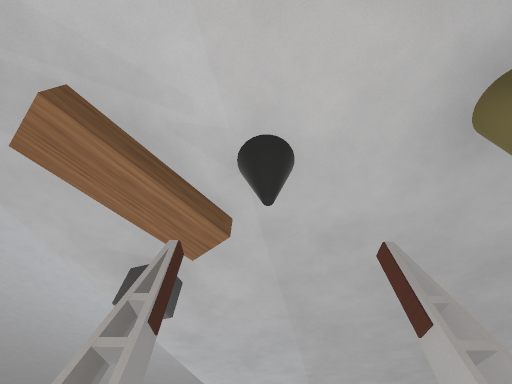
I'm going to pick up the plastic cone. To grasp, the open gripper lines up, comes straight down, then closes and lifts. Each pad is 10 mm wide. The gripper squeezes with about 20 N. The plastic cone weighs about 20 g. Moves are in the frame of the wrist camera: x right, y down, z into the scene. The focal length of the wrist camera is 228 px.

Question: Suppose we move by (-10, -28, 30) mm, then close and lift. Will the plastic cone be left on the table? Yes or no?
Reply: No
